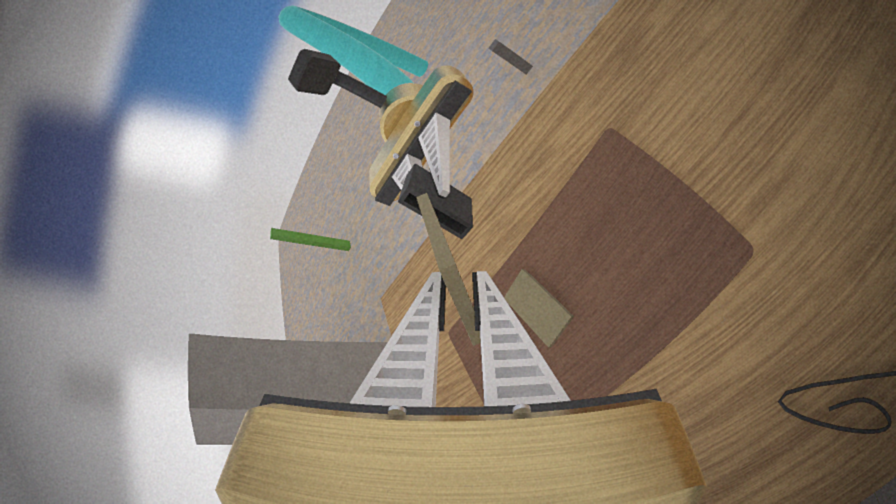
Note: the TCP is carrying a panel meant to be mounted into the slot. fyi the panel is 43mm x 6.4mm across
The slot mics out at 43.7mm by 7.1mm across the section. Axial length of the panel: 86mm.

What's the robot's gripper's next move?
Swing the panel's rear end 11° to the left and 11° further from the camera, pivoting on its leading end. Twist it 36° anticlockwise, as seen from its rear end. Move the panel 3.1 mm nearer to the camera. Then slide it straight in.
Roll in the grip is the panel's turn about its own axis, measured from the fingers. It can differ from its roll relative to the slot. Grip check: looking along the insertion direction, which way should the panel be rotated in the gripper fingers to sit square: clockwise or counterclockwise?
Clockwise
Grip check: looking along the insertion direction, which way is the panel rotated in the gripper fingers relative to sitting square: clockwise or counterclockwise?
Counterclockwise
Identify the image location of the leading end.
(434, 225)
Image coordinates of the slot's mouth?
(436, 214)
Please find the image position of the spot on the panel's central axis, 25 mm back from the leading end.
(441, 243)
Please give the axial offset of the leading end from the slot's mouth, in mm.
8.2
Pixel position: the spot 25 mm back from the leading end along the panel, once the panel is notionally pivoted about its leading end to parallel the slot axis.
(431, 250)
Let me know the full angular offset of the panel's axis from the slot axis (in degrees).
15
